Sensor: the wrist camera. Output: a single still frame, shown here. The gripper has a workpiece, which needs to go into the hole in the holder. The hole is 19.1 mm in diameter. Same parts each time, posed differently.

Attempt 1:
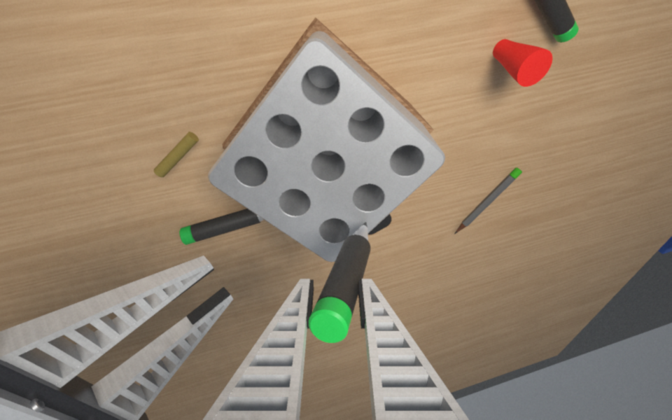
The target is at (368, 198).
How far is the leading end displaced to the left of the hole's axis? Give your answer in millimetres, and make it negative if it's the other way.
4.2
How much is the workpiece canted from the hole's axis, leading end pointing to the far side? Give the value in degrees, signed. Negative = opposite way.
11
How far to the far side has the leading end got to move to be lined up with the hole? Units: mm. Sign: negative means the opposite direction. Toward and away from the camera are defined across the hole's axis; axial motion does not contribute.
-17.2
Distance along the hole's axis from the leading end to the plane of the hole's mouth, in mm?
0.4 mm

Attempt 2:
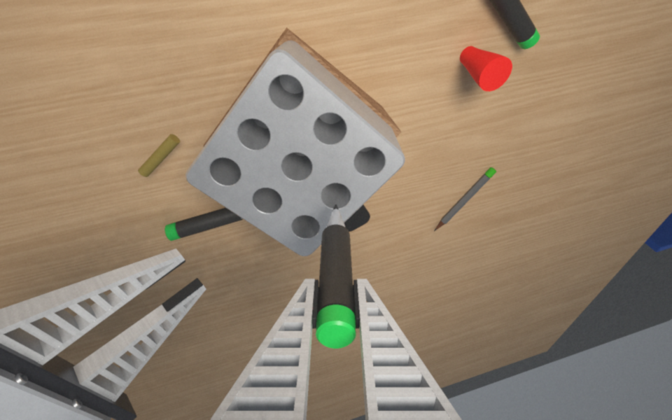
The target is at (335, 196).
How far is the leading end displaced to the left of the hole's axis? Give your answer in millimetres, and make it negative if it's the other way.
0.0
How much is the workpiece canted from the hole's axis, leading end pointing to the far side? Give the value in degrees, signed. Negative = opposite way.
0
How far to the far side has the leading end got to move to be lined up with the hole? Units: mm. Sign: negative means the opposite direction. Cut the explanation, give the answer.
0.0
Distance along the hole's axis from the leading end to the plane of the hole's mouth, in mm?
11.3 mm

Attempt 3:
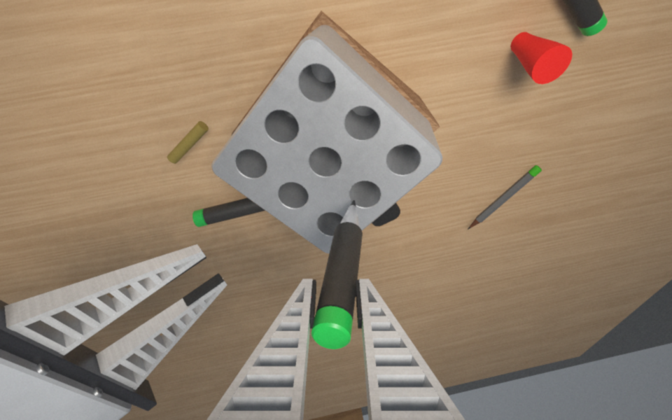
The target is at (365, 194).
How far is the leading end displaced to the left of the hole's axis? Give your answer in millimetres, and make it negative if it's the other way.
6.5
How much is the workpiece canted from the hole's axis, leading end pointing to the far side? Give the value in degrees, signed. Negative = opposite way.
0
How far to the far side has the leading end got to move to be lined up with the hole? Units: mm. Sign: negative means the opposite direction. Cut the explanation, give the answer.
-3.9
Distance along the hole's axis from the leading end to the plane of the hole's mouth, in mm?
1.9 mm

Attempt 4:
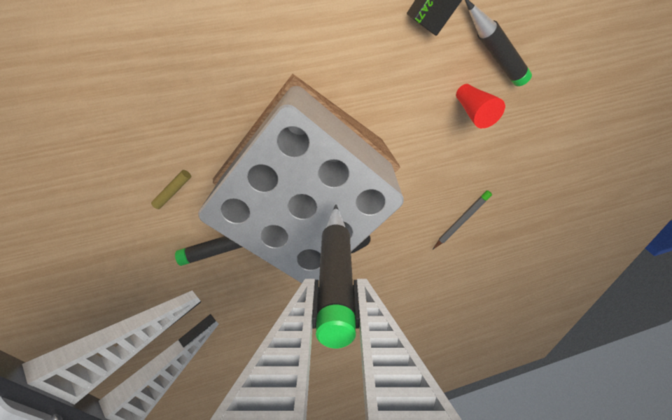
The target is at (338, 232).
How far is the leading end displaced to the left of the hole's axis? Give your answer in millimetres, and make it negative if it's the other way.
1.8
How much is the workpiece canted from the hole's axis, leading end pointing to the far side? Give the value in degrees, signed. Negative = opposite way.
0
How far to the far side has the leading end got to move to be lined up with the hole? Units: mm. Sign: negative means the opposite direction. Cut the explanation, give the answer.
28.9
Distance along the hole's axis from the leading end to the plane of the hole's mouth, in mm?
11.7 mm

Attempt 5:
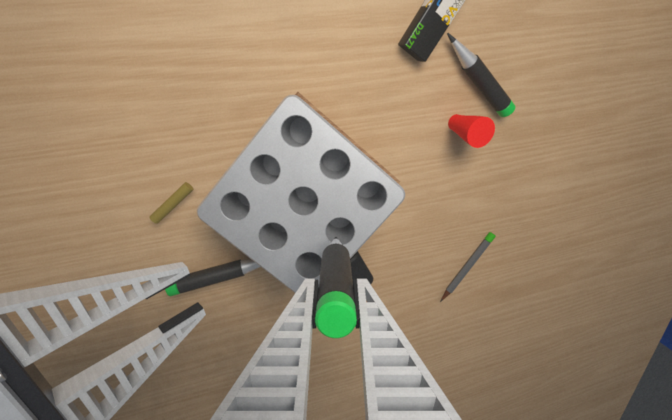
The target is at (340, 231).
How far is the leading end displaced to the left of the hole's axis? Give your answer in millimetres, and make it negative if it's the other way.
2.9
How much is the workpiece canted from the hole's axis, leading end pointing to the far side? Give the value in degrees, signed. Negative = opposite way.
0
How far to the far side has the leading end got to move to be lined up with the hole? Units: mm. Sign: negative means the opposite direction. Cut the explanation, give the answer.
-1.2
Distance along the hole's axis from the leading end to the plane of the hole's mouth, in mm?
9.4 mm

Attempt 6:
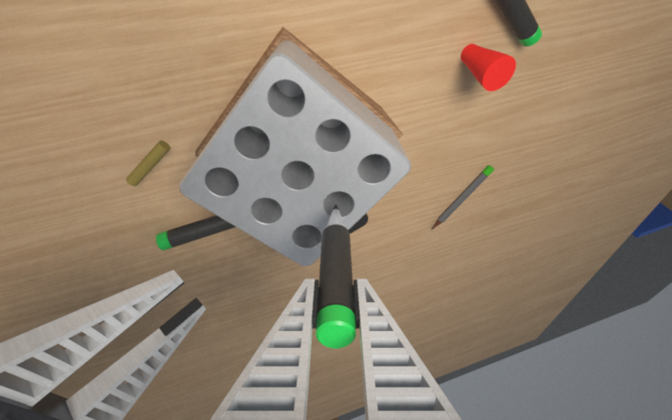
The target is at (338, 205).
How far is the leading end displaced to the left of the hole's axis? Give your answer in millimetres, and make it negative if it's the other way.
1.8
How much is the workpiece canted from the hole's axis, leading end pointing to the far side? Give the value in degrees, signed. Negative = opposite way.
2
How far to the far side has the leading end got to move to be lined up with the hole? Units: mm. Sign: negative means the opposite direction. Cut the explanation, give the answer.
0.2
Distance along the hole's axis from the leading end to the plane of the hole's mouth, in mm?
0.2 mm

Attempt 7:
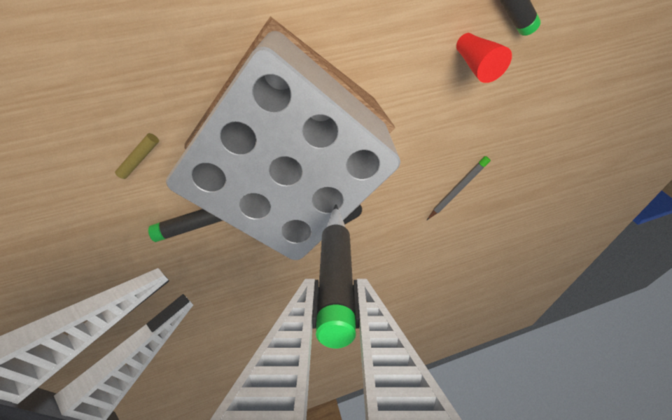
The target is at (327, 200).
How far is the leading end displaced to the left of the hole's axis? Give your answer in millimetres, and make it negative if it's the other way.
-4.9
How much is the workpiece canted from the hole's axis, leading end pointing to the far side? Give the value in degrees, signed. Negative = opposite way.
4
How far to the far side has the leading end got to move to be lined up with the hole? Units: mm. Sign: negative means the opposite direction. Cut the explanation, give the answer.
-3.5
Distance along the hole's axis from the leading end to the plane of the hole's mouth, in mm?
0.5 mm

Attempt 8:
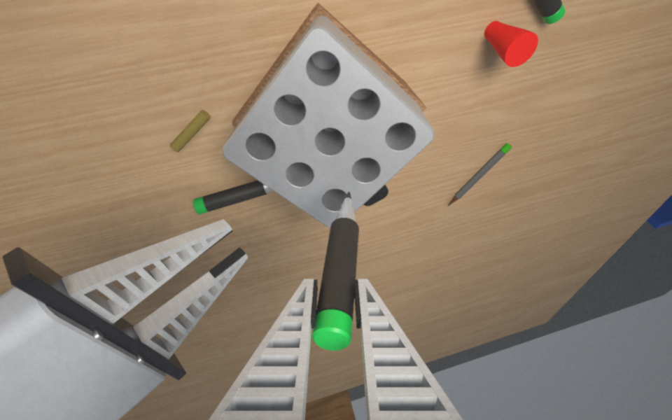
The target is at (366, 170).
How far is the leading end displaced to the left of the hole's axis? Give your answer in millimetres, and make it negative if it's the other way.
12.3
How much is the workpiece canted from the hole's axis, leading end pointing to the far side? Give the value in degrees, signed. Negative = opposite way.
-3
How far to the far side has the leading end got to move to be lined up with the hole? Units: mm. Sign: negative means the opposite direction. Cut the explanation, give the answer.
1.9
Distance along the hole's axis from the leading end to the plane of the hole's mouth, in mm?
28.4 mm
